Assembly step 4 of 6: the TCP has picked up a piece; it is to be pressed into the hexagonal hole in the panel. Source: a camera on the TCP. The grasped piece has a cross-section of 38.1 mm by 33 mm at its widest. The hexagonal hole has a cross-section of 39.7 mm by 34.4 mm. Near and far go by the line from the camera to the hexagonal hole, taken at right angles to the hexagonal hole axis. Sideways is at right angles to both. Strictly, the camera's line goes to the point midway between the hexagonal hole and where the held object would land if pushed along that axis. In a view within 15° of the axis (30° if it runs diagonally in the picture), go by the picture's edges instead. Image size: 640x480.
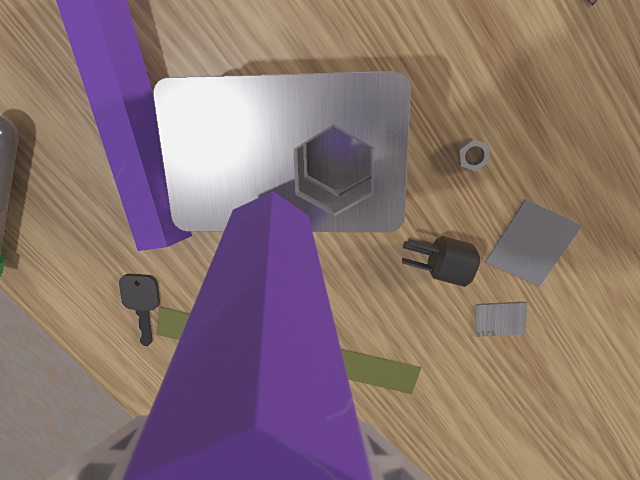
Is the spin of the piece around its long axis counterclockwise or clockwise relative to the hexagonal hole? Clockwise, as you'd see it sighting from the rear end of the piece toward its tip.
clockwise
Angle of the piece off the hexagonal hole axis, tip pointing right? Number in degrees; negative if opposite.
-8
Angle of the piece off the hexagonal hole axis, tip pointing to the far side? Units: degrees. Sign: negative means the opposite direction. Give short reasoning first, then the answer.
Tip at (269, 233)
50 mm back along its center line: (266, 276)
If it were straight, that would be at (241, 282)
The difference has a component of 14.4 px to the near side
At about 2.63 px/mm, that's 14.4 / 2.63 = 5.5 mm
Its rear end leans asin(5.5 / 50) = 6° that way, so its tip points to the far side
Answer: 6
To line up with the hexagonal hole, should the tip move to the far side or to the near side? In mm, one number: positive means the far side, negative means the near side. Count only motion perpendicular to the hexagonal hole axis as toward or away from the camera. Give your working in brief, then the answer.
Tip at (269, 233), hexagonal hole at (334, 171)
Gap along the axis ≈ 17.4 mm
Pushed straight in, it lands at (276, 221)
Its miss has a component of 69.2 px to the far side
Scale that way ≈ 2.06 px/mm
Offset = 69.2 / 2.06 = 33.6 mm
Answer: -33.6
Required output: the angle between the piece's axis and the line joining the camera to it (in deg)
17°
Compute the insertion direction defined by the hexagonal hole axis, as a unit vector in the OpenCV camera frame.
[0.09, -0.35, 0.93]
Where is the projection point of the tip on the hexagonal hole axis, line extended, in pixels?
(331, 180)
